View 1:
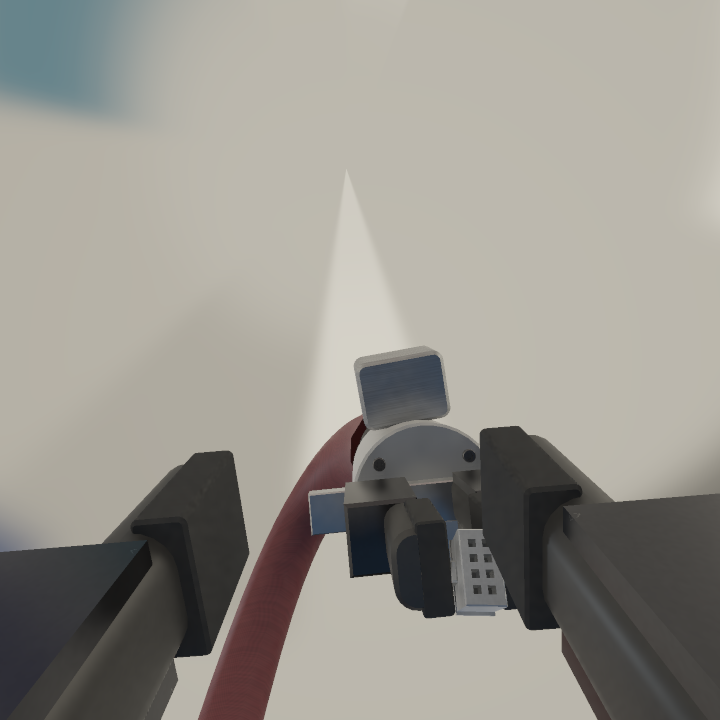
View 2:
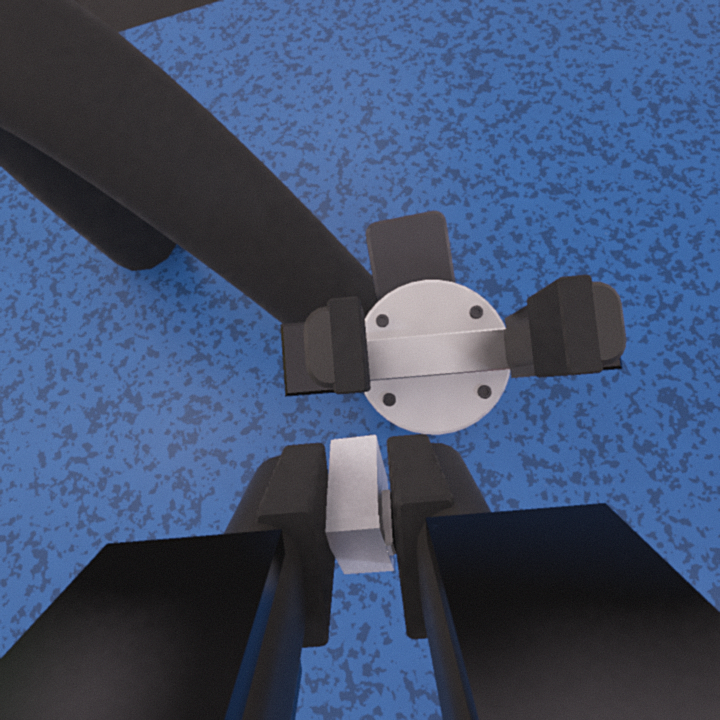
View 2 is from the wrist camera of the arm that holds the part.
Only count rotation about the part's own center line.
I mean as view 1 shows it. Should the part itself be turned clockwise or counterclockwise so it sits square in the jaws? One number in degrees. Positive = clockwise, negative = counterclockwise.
-6.3
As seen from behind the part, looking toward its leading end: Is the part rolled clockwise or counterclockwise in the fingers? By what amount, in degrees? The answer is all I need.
Counterclockwise, 6.3 degrees
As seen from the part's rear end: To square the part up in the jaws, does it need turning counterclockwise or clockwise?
Clockwise
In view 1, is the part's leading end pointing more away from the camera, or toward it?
Toward
